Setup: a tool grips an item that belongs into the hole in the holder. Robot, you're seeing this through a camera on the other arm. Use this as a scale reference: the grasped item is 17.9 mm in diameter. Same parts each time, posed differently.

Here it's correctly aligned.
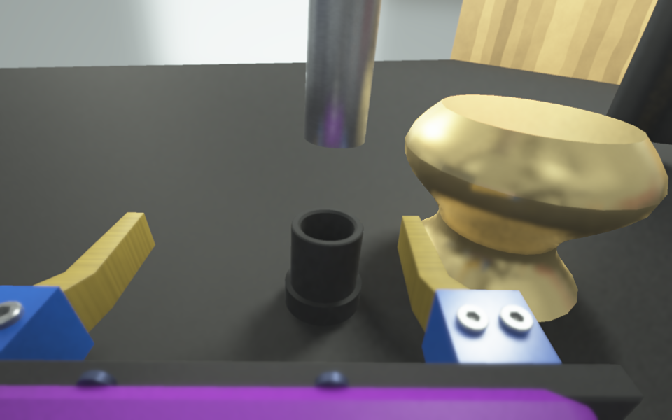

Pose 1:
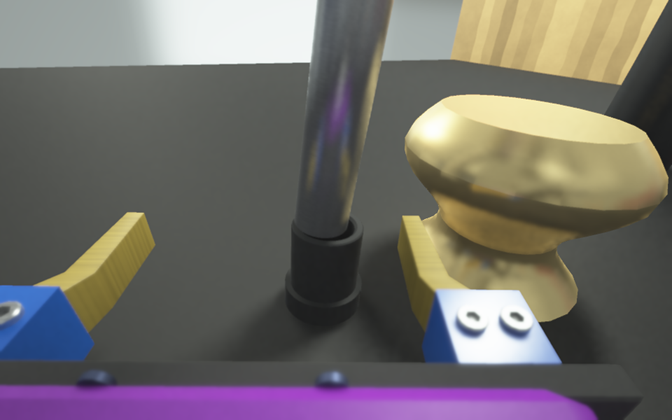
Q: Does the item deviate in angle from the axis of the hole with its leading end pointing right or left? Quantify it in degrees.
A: 4 deg left

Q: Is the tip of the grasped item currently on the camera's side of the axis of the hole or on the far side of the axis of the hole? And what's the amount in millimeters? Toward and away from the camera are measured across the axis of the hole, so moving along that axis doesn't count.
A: 0.2 mm to the camera's side

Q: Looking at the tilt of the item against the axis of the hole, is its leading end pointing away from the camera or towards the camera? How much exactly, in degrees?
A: 3 deg away

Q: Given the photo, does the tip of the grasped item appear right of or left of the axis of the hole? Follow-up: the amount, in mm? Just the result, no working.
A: 2.3 mm left
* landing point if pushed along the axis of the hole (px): [320, 224]
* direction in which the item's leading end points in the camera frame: [-0.15, 0.83, 0.53]

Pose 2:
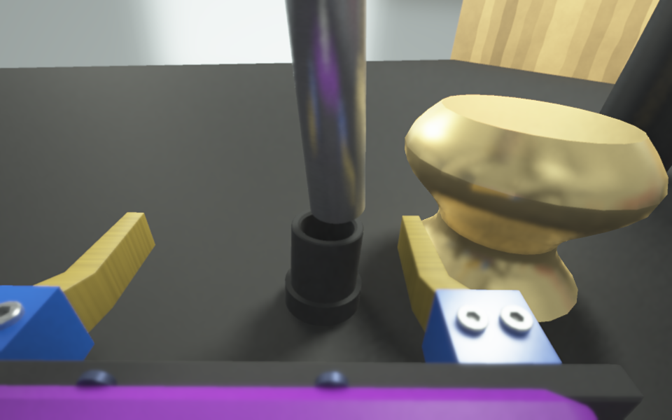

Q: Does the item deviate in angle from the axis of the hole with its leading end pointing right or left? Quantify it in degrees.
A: 7 deg right

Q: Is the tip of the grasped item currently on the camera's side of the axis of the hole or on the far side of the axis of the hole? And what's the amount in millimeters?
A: 0.5 mm to the camera's side

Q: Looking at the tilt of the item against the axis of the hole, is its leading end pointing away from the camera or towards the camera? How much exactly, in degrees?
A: 10 deg away

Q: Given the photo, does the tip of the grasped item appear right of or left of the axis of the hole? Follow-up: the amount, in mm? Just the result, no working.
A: 2.7 mm right
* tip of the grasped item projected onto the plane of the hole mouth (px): [335, 225]
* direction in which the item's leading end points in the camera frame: [0.05, 0.77, 0.63]

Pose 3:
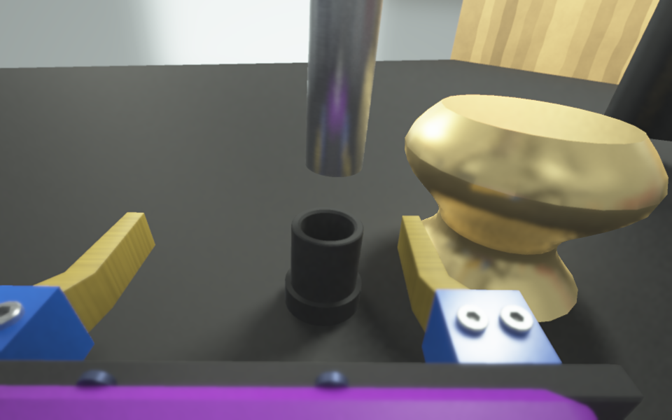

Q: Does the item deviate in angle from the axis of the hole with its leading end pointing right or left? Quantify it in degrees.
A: 0 deg

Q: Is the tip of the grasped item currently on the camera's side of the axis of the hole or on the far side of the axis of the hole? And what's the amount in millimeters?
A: 2.2 mm to the far side

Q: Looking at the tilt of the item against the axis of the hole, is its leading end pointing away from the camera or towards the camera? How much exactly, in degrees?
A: 3 deg away

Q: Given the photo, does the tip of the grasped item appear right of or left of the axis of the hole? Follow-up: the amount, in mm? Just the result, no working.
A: 0.4 mm right
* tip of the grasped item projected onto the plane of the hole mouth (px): [329, 220]
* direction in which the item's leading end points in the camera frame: [-0.07, 0.84, 0.53]

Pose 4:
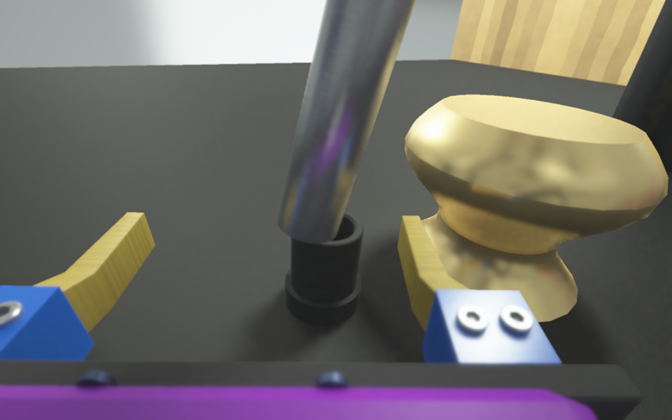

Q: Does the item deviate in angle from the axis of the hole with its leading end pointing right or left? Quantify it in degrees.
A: 11 deg left

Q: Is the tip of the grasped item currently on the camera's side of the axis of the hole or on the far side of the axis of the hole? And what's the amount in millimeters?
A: 14.5 mm to the camera's side

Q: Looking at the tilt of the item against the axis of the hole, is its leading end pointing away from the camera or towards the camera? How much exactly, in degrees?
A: 1 deg away

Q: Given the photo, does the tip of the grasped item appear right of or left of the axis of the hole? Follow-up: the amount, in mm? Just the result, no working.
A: 6.3 mm left
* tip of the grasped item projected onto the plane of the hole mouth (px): [306, 248]
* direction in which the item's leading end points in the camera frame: [-0.27, 0.83, 0.48]

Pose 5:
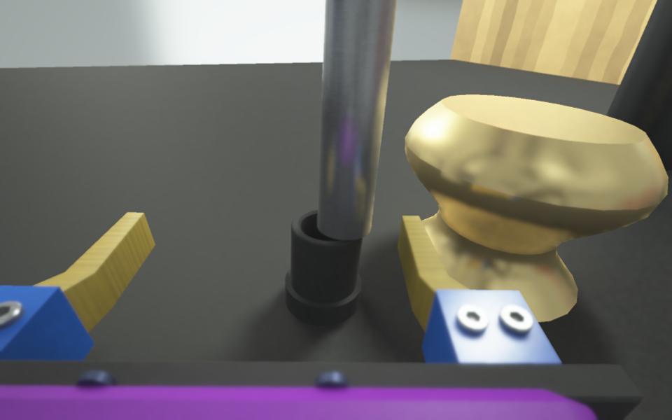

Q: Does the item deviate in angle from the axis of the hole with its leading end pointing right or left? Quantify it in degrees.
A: 1 deg right

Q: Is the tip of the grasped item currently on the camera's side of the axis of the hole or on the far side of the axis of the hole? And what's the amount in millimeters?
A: 1.1 mm to the camera's side

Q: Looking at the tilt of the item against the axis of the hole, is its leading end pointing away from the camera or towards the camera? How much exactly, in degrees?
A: 2 deg towards

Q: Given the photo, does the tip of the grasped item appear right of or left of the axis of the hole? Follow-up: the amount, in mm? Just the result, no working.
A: 5.5 mm right
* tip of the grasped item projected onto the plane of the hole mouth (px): [343, 227]
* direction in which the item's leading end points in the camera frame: [-0.05, 0.89, 0.45]
